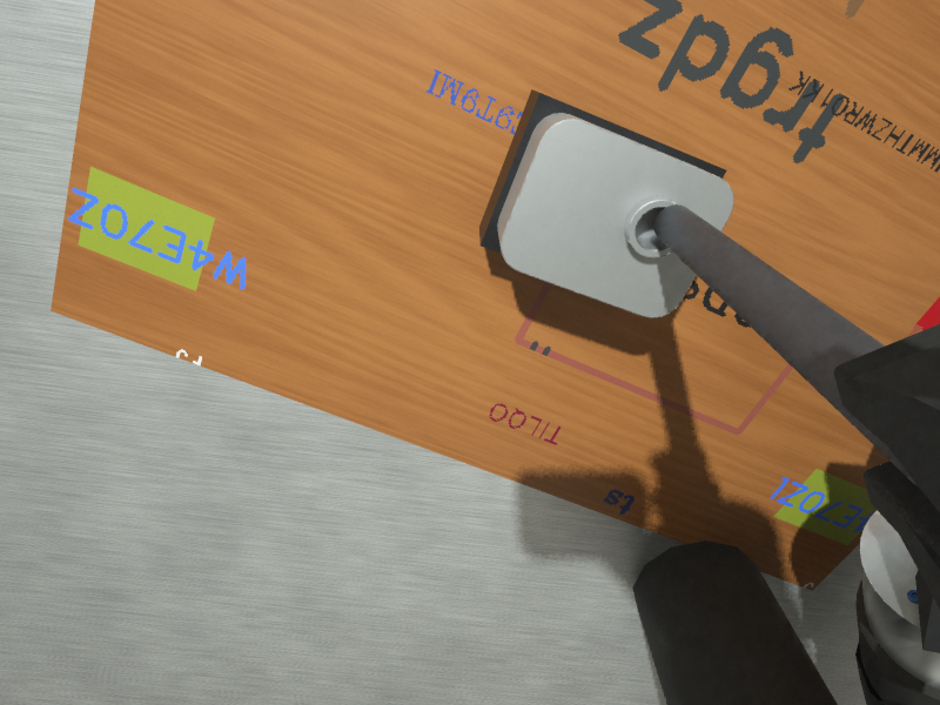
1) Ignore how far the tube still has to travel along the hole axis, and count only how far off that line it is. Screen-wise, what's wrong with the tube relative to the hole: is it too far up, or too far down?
It's too far up on the screen.
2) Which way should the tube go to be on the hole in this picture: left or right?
left
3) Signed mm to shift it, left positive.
5.0 mm
